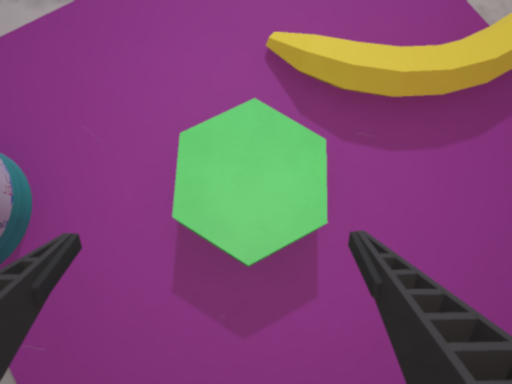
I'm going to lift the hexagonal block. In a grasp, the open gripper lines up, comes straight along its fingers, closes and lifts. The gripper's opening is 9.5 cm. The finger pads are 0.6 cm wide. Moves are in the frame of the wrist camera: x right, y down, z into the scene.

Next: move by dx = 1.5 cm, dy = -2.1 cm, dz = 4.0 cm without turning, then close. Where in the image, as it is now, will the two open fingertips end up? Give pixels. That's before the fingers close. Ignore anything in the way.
(154, 184) and (357, 183)

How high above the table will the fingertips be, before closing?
1.2 cm

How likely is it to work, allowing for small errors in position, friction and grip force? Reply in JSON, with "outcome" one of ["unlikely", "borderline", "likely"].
{"outcome": "likely"}
